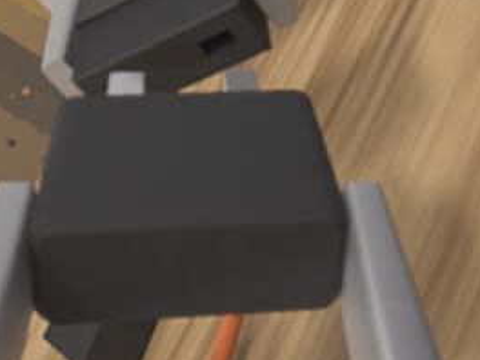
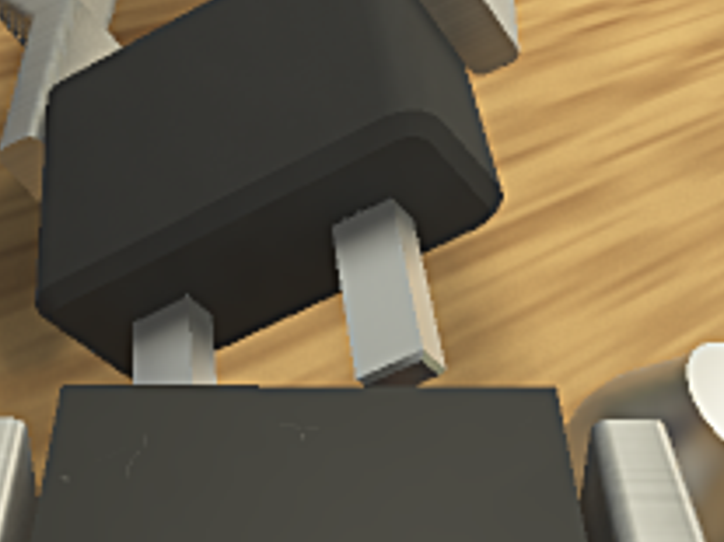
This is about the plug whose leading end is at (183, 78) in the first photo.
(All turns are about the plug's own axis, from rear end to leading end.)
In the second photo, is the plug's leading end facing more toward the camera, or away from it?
toward
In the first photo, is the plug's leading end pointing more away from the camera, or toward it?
away
